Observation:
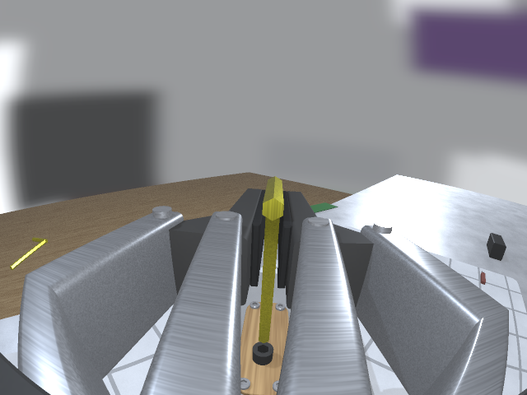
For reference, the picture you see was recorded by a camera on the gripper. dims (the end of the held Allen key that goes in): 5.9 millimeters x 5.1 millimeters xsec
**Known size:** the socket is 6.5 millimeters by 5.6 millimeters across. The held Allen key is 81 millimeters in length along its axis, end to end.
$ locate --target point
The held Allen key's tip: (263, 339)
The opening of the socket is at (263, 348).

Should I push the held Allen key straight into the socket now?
Yes. It's lined up and straight, so guide it straight in.
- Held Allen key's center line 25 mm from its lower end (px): (266, 303)
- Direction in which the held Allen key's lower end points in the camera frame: [-0.05, 0.96, 0.26]
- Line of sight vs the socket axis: 39 degrees
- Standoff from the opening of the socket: 8 mm
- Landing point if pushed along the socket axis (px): (263, 349)
